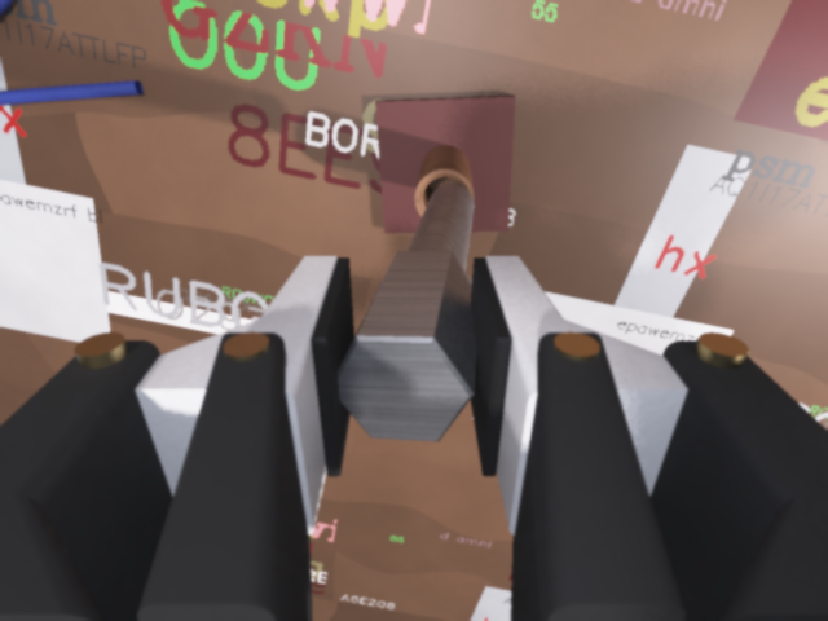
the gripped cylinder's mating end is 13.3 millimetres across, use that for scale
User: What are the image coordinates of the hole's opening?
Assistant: x=444, y=199
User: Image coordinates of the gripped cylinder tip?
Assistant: x=451, y=204
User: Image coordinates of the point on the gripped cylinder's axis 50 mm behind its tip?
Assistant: x=432, y=272
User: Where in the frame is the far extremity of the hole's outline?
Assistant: x=444, y=219
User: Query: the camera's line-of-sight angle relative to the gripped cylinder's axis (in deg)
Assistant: 17°
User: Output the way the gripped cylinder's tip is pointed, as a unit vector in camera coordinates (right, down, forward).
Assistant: [0.15, -0.46, 0.87]
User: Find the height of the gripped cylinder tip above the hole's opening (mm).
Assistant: 16 mm
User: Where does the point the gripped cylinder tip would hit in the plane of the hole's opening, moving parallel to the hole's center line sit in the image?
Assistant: x=451, y=190
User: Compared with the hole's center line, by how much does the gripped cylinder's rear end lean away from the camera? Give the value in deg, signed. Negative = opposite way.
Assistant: -1
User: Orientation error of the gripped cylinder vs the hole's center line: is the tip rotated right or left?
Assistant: right
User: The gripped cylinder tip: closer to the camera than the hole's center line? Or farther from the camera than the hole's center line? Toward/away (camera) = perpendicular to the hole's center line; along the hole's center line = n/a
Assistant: closer
